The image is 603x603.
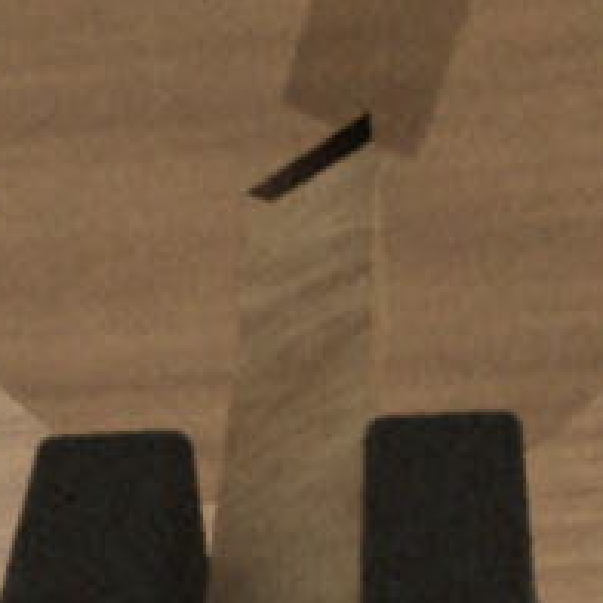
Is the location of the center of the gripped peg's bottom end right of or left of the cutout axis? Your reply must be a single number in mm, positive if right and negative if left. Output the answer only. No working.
0.5

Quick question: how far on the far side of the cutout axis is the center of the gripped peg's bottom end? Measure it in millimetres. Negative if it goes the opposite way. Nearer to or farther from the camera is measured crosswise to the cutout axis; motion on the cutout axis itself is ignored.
-0.7

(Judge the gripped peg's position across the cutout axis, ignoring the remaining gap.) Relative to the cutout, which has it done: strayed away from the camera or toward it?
toward

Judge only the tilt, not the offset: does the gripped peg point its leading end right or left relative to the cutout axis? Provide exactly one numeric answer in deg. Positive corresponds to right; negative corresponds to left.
0

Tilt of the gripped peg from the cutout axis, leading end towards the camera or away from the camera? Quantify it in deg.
0 degrees

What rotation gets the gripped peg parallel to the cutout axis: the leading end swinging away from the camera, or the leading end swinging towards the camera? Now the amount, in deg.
0 degrees
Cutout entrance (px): (333, 185)
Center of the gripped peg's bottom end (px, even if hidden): (338, 206)
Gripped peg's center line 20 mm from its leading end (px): (331, 342)
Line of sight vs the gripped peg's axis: 27 degrees
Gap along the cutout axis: 4.9 mm
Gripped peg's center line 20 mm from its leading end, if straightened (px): (331, 342)
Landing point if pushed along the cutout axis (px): (340, 176)
